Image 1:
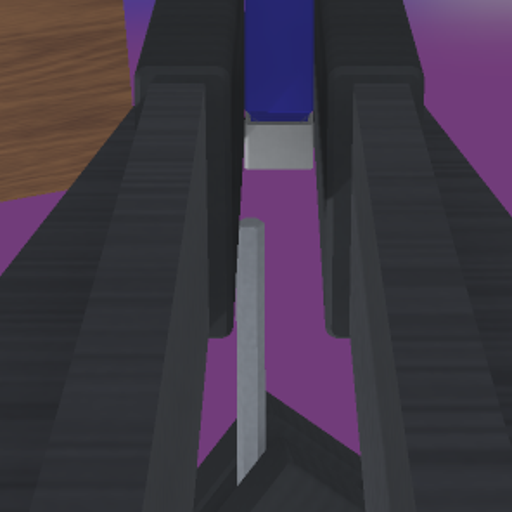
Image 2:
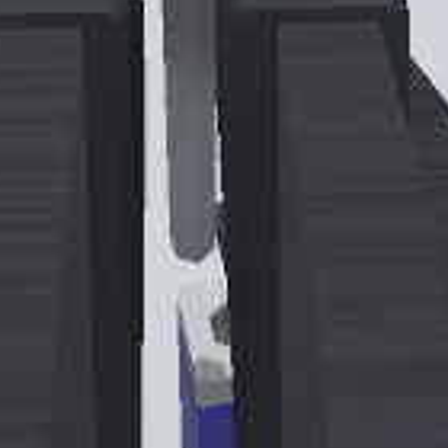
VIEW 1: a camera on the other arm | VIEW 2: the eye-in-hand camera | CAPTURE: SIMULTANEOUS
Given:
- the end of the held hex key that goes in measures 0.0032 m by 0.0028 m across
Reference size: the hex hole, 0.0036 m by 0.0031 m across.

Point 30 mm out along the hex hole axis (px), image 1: (279, 416)
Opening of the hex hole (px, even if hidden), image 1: (279, 159)
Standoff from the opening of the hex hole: 7.9 mm
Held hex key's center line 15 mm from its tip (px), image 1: (250, 348)
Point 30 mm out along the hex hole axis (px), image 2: (238, 133)
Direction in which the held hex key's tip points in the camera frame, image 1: [0.00, -0.99, -0.14]
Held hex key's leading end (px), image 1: (250, 221)
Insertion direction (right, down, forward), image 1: [0.00, -0.99, -0.14]
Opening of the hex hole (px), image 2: (234, 325)
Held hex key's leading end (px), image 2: (192, 243)
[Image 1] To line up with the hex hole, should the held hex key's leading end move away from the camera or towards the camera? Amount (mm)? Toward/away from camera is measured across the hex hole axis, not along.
Towards, 2.3 mm
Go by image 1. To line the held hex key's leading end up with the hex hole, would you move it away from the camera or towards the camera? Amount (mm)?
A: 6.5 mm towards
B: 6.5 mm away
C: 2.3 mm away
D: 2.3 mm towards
D
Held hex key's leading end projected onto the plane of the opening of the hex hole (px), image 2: (193, 288)
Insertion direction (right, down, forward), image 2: [0.03, 0.56, 0.83]
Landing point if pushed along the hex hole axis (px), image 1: (250, 153)
